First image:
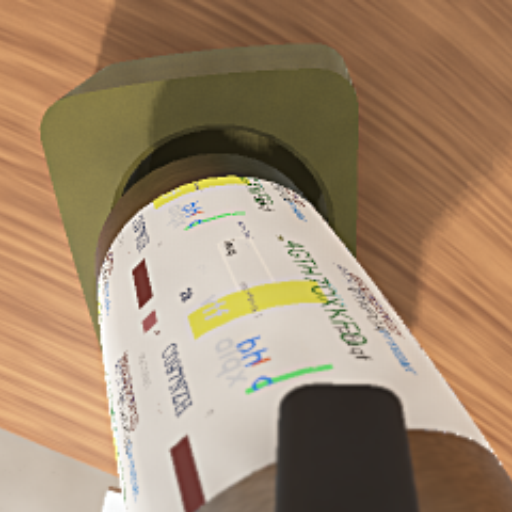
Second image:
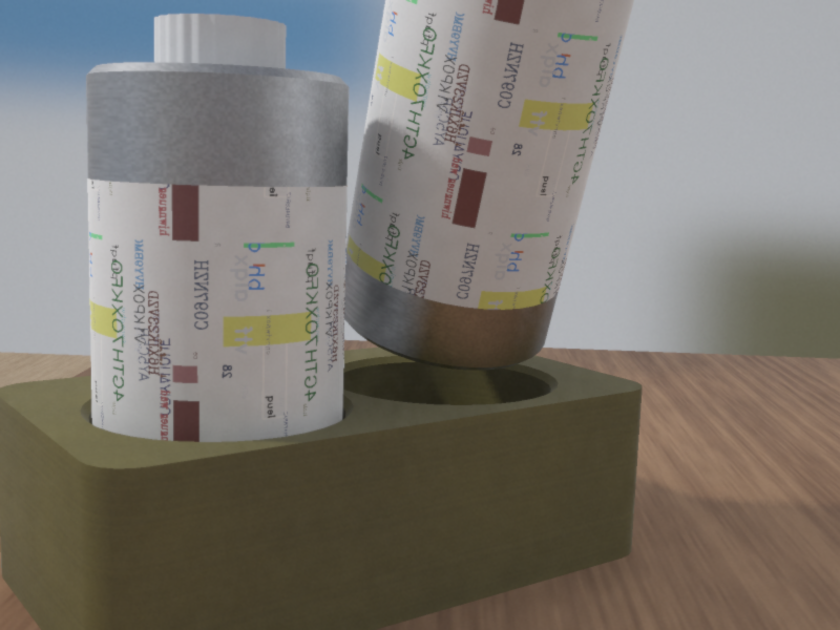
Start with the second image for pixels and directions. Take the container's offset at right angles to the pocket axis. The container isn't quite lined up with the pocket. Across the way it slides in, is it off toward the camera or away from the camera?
away
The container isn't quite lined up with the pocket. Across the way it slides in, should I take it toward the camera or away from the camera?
toward
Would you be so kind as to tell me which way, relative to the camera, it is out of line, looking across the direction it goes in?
Away from the camera
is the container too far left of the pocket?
yes
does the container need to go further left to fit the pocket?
no
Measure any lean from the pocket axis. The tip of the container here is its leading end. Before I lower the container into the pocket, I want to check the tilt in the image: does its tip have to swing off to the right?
Yes
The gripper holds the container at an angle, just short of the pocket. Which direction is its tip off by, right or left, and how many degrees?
Left, 9 degrees
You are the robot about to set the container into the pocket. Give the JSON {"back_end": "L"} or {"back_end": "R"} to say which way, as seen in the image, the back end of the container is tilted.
{"back_end": "R"}
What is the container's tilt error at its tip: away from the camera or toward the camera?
The tip is off by 15° away from the camera.
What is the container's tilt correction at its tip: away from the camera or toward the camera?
The tip needs 15° toward the camera.
